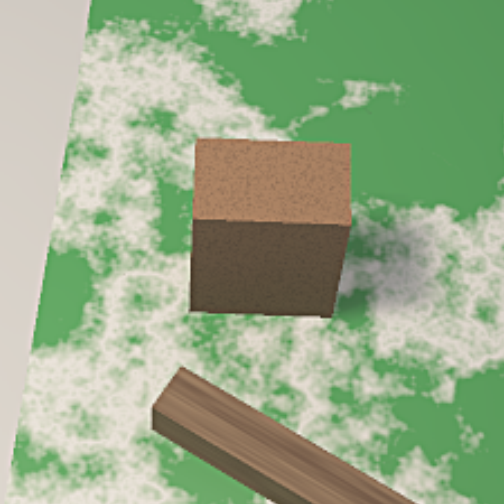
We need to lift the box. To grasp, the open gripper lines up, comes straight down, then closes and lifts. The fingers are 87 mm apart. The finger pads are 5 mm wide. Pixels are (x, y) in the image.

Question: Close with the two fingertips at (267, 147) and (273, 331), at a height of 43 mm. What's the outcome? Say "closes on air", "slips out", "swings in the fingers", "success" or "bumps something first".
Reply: success
